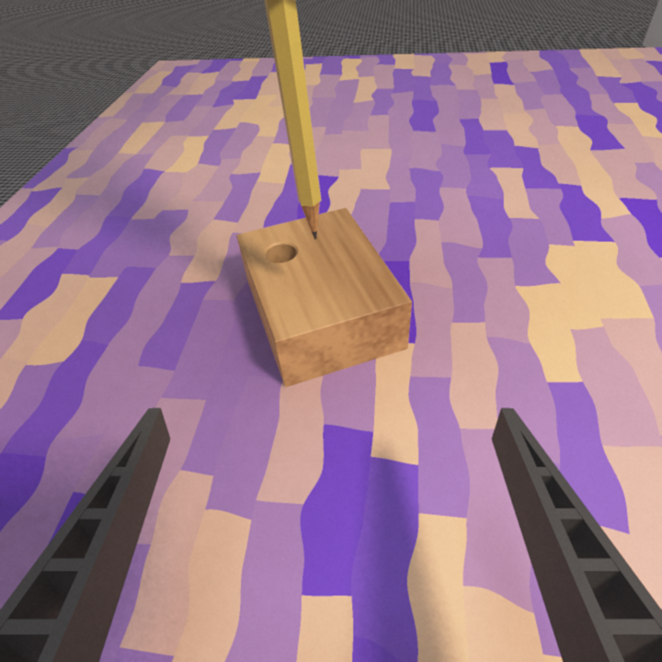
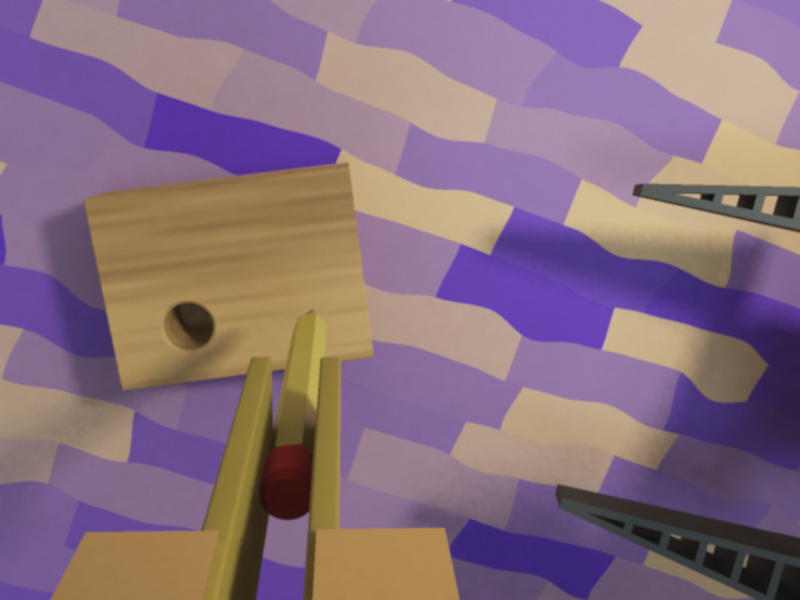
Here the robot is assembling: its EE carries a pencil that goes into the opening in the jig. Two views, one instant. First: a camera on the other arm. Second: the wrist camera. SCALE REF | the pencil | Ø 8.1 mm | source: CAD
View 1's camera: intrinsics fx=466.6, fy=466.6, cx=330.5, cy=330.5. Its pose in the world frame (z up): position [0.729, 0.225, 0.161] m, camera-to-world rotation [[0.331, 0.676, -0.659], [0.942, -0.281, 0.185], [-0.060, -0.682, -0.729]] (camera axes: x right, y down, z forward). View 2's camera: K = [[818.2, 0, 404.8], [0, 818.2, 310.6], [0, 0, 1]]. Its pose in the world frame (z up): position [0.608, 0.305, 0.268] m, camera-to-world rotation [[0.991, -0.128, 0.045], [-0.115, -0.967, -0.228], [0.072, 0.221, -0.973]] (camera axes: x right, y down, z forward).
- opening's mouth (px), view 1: x=280, y=252
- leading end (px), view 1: x=315, y=238
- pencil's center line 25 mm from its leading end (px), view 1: x=306, y=175
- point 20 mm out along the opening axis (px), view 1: x=274, y=214
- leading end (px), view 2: x=312, y=310
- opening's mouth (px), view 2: x=188, y=327
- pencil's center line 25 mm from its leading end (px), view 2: x=308, y=339
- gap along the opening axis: 31.0 mm
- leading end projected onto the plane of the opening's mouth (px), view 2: x=316, y=287
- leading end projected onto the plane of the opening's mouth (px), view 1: x=321, y=301
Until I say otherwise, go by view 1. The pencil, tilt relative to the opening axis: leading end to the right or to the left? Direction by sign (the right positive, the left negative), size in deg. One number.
2
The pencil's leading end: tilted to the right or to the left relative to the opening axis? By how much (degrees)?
2 degrees right
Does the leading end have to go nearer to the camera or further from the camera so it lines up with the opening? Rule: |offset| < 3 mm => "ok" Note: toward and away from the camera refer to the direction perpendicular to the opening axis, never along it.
further
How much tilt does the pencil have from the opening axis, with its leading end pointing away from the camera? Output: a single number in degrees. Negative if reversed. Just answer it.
0
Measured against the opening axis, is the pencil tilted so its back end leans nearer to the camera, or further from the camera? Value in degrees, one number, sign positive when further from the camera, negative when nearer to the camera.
0
